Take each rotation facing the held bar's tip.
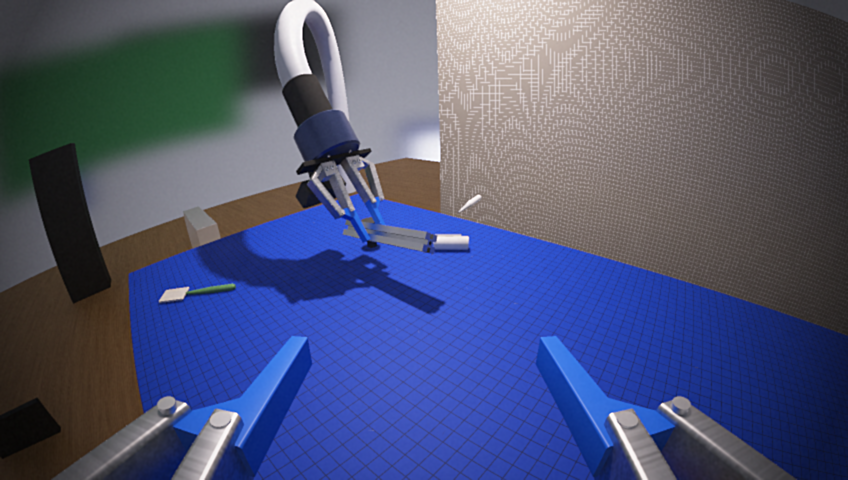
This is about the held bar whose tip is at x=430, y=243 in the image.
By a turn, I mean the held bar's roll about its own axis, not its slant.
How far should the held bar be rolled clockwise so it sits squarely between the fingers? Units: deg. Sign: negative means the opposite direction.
-30
